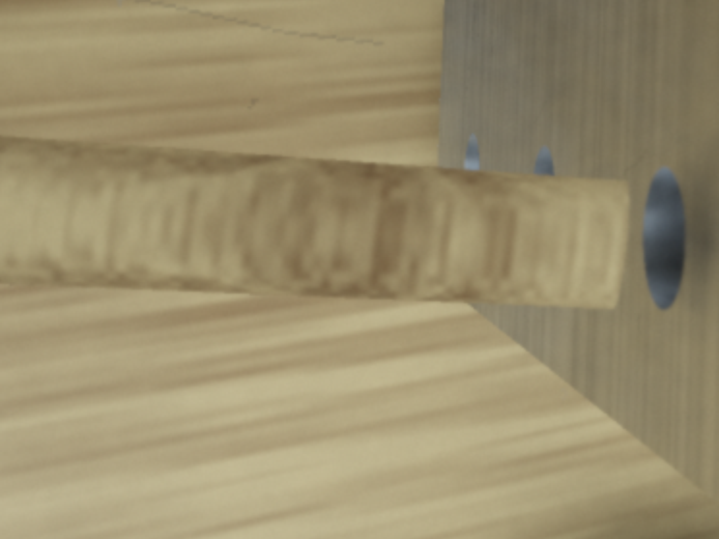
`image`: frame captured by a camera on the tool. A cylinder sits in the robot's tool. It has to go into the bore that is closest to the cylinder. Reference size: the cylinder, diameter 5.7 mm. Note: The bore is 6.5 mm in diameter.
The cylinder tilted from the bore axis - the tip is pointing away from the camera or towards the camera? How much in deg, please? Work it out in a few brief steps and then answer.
If it were straight, the cylinder would be seen about 75° from end-on
It's seen about 84° from end-on
Its tail end leans 84 - 75 = 9° away from the camera, so its tip points towards the camera
Final answer: 9° towards

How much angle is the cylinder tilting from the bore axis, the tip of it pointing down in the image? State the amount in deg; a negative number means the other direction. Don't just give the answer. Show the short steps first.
Tip at (618, 244)
20 mm back along its center line: (102, 215)
If it were straight, that would be at (84, 262)
The difference has a component of 48.5 px up in the image
At about 26.3 px/mm, that's 48.5 / 26.3 = 1.8 mm
Its tail end leans asin(1.8 / 20) = 5° that way, so its tip points down in the image
Final answer: +5

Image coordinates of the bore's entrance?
(663, 238)

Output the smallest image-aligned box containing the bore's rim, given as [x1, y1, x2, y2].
[642, 167, 685, 310]

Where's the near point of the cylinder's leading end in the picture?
(626, 243)

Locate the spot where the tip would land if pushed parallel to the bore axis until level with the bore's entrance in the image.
(665, 242)

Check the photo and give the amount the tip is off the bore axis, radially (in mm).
0.4

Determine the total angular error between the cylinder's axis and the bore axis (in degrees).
10
